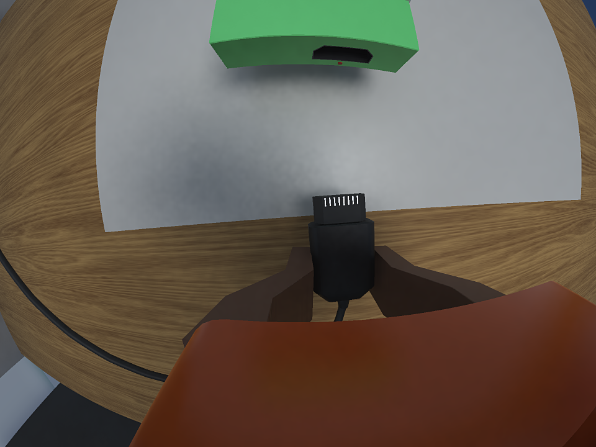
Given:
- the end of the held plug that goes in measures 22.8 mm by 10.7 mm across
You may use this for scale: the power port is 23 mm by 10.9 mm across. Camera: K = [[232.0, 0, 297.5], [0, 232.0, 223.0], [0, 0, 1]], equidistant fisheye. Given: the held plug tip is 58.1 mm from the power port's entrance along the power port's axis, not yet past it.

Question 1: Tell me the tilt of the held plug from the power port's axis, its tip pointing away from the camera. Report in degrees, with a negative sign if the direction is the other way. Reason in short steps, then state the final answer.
If it were straight, the held plug would be seen about 95° from end-on
It's seen about 93° from end-on
Its rear end leans 95 - 93 = 2° toward the camera, so its tip points away from the camera
=> +2
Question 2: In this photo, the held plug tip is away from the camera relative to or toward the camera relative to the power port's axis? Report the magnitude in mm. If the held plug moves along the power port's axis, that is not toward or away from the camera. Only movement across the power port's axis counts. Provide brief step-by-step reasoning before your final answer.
Tip at (339, 195), power port at (343, 54)
Gap along the axis ≈ 58.1 mm
Pushed straight in, it lands at (337, 69)
Its miss has a component of 15.2 px away from the camera
Scale that way ≈ 1.03 px/mm
Offset = 15.2 / 1.03 = 14.8 mm
=> away, 14.8 mm
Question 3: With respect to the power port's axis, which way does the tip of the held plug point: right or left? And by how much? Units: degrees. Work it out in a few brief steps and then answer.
Tip at (339, 195)
30 mm back along its center line: (342, 261)
If it were straight, that would be at (336, 260)
The difference has a component of 5.9 px right
At about 2.16 px/mm, that's 5.9 / 2.16 = 2.7 mm
Its rear end leans asin(2.7 / 30) = 5° that way, so its tip points left
=> left, 5°
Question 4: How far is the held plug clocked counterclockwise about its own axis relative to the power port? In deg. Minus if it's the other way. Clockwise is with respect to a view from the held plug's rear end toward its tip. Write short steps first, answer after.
Across its tip, its midline runs from (313, 197) to (364, 193)
Matched to the power port, that would run from (313, 197) to (364, 193)
So it's rolled about 0°
=> 0
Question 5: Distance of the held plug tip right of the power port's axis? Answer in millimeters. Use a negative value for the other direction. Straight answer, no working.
-2.7
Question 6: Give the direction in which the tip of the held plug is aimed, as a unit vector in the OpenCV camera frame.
[-0.08, -0.98, -0.16]
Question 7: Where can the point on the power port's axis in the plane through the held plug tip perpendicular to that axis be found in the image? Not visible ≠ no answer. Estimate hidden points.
(345, 198)
